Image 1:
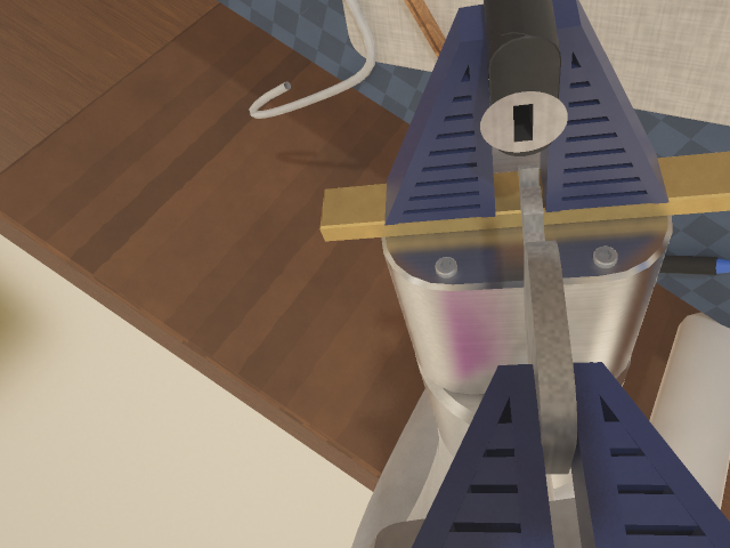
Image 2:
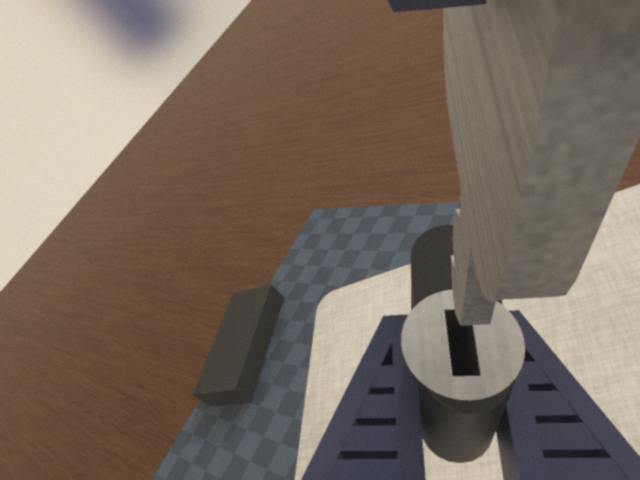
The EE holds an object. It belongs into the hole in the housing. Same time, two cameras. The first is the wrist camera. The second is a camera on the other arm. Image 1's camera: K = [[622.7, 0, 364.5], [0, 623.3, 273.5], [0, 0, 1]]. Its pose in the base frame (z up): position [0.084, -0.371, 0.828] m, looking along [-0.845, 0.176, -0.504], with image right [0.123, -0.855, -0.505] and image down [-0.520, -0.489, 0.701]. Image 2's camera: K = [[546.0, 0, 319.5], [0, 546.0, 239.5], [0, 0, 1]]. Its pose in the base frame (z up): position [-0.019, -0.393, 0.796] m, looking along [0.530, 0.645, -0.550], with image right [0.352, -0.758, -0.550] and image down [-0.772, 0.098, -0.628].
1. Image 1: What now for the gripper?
It's lined up and straight, so push it straight in.
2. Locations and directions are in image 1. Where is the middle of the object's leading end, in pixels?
(527, 169)
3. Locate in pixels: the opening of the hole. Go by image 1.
(523, 123)
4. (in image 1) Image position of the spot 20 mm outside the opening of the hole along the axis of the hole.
(533, 220)
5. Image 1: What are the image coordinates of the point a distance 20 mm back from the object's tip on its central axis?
(538, 277)
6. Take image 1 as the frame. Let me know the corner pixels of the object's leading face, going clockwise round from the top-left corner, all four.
(518, 165), (536, 164), (536, 174), (518, 175)
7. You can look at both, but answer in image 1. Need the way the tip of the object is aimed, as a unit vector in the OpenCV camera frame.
[0.06, -0.86, 0.50]
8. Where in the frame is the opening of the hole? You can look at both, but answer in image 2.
(461, 341)
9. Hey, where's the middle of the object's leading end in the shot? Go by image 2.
(467, 302)
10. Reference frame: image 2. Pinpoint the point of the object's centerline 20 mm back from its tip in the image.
(486, 172)
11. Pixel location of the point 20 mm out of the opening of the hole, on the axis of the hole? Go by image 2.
(476, 245)
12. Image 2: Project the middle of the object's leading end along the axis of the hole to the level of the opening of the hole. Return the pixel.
(461, 342)
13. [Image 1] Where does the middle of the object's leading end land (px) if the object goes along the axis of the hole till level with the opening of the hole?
(522, 124)
